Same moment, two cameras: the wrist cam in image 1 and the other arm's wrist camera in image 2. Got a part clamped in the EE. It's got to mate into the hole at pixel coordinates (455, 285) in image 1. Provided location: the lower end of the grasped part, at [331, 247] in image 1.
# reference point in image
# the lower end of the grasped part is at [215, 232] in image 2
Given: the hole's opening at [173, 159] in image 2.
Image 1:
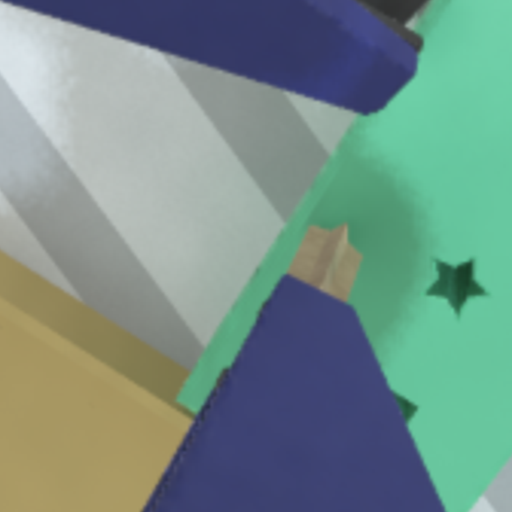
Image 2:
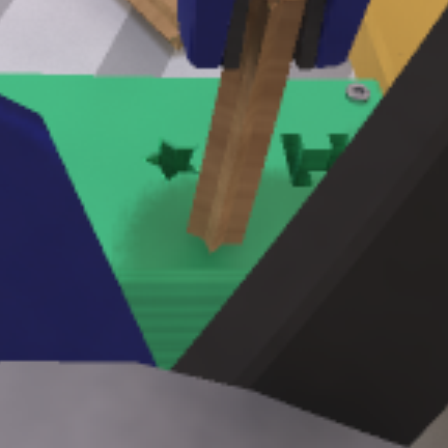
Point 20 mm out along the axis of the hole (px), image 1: [446, 349]
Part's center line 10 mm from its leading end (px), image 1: [319, 275]
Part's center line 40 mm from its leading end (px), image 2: [268, 13]
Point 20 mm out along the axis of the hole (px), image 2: [191, 61]
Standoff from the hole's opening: 2.4 mm
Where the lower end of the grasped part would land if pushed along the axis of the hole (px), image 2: [212, 243]
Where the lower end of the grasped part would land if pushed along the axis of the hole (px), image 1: [334, 241]
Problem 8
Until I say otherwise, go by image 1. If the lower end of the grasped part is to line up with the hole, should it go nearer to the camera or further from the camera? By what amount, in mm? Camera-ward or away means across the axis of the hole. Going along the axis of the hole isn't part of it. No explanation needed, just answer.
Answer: Further, 1.1 mm
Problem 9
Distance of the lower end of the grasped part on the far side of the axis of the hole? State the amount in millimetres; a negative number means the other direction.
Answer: -1.1
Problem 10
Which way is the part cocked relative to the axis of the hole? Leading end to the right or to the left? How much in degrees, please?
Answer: 0°
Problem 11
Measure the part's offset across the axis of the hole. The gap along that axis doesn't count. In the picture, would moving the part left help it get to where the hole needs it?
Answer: No
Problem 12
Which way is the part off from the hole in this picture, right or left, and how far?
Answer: Left, 17.1 mm
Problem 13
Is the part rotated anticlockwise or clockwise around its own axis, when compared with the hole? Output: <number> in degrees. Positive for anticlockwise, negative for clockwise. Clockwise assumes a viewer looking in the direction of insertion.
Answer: 2
